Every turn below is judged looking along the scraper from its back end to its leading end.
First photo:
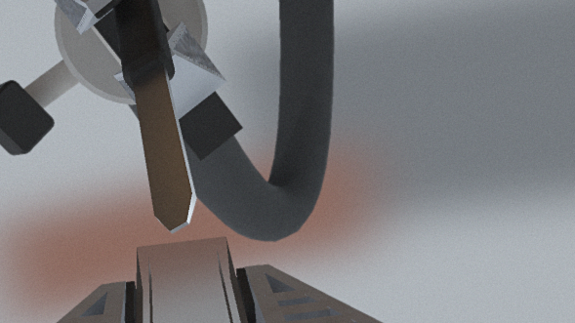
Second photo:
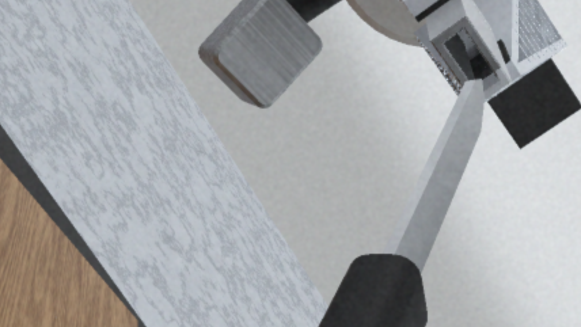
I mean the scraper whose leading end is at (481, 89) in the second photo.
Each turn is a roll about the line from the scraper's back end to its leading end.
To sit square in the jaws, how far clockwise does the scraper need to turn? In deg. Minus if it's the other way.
6

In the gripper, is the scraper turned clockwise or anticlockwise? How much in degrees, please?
Anticlockwise, 6 degrees
